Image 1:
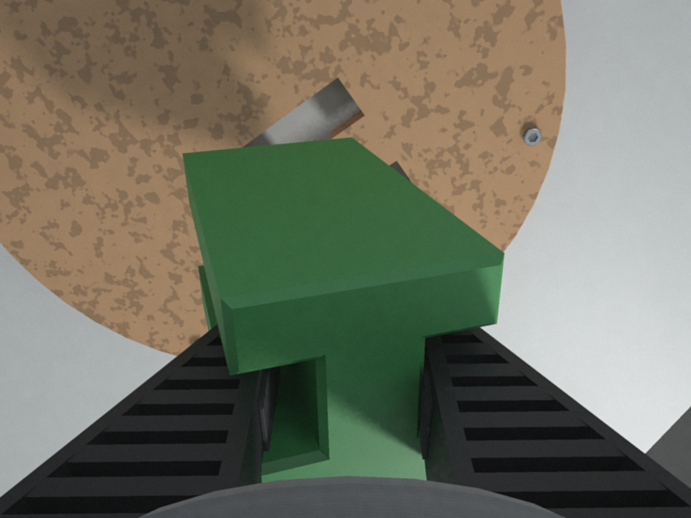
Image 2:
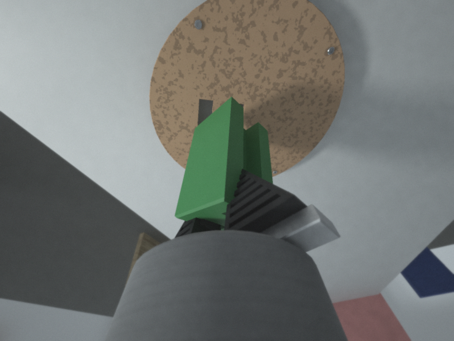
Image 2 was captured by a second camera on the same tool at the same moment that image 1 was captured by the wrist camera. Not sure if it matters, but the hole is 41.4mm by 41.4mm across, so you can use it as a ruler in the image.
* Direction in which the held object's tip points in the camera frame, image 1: [-0.30, -0.41, 0.86]
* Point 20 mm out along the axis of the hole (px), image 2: (221, 134)
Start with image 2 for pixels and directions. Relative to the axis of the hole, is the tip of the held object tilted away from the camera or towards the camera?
Towards
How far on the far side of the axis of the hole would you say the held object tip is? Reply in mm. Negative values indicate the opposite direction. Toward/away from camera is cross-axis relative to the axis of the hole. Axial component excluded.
-7.5
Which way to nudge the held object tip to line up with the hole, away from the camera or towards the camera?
Away
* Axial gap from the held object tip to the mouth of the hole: 26.7 mm
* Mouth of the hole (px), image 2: (220, 123)
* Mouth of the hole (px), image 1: (321, 178)
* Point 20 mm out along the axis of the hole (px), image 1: (319, 206)
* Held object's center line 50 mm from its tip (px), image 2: (227, 183)
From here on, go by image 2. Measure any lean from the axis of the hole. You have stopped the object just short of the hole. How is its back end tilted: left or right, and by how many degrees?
Left, 11.9°
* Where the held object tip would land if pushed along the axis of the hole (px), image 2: (227, 114)
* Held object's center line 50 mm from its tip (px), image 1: (329, 319)
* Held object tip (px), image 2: (231, 128)
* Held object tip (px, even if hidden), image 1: (275, 222)
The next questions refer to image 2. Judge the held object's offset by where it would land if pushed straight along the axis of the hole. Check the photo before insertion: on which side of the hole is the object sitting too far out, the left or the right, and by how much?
The right, 8.4 mm
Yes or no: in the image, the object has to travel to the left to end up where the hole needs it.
Yes
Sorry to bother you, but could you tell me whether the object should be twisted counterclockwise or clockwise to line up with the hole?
Counterclockwise
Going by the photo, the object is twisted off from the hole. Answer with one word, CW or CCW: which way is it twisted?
CW
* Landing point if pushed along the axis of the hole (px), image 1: (283, 183)
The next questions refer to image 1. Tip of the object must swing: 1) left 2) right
2
